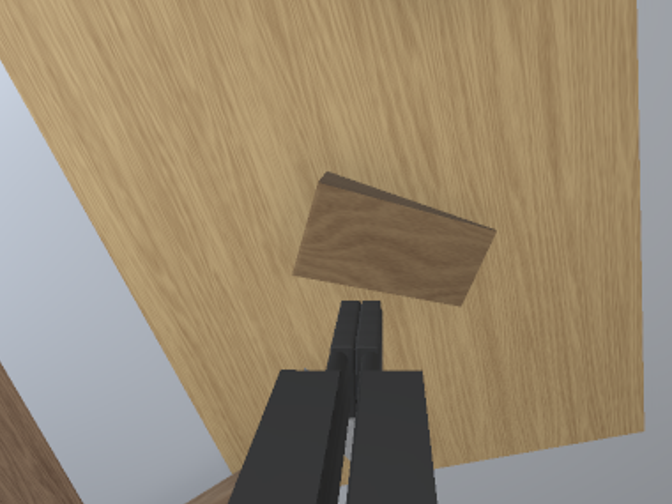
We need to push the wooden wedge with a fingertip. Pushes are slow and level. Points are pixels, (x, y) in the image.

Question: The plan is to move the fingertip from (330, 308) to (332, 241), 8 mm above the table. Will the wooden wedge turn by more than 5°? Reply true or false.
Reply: true
